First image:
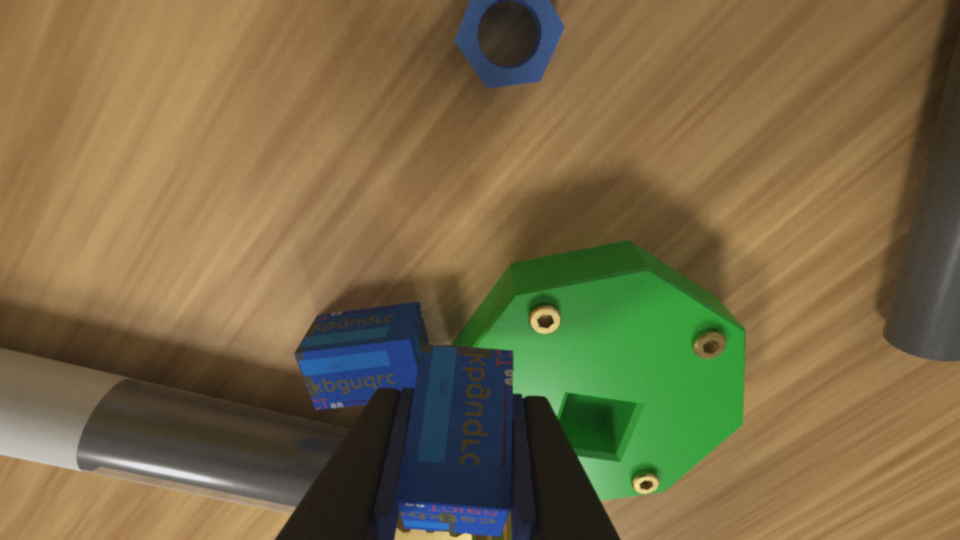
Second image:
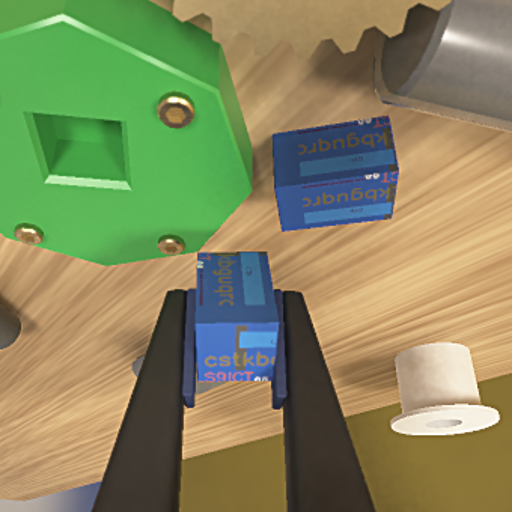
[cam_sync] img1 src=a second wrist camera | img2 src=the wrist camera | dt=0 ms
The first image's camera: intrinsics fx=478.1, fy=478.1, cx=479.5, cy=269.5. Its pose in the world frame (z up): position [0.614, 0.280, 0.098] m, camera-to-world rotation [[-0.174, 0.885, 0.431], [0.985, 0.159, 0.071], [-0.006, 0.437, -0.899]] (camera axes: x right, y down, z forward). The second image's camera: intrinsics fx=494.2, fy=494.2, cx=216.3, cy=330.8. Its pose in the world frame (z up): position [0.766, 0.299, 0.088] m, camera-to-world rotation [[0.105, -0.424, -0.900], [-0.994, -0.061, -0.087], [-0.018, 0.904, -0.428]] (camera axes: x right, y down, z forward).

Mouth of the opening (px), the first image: (594, 428)
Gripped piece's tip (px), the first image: (466, 368)
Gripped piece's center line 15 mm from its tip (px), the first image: (459, 451)
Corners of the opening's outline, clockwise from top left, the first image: (568, 396), (638, 406), (617, 458), (551, 449)
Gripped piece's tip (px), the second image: (231, 279)
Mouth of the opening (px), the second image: (82, 154)
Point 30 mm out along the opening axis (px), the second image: (58, 284)
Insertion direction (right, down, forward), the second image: [0.02, -0.90, 0.43]
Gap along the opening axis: 13.3 mm
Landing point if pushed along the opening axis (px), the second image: (231, 233)
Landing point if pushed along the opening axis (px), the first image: (468, 328)

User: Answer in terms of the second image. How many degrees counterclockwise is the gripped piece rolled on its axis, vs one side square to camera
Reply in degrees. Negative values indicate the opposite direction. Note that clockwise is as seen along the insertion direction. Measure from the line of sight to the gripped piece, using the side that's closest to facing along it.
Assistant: -4

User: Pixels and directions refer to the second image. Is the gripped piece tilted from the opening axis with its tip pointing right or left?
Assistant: Right

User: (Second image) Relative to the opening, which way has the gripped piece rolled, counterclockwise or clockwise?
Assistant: Counterclockwise

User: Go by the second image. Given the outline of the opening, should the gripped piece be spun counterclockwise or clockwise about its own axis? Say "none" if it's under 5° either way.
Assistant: Clockwise

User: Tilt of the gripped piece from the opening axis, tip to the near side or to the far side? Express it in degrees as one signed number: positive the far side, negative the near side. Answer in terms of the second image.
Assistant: 24

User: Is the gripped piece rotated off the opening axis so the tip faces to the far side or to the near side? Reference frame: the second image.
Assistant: Far side

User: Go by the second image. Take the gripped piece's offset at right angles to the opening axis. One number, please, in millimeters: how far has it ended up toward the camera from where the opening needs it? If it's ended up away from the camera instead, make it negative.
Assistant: -20.3 mm

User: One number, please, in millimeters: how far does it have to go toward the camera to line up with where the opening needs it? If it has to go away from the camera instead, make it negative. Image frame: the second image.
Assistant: +20.3 mm

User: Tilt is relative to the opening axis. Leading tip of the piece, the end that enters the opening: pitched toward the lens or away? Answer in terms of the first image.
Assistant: Toward the lens

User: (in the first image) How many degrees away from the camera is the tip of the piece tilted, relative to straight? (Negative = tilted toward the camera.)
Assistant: -23°
